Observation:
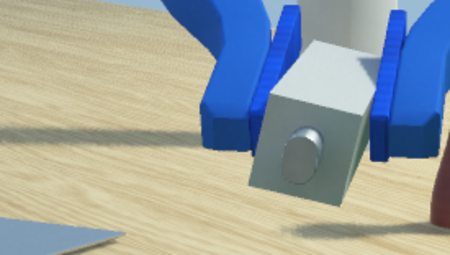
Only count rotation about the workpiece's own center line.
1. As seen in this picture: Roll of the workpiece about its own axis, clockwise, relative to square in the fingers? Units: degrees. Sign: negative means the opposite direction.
12
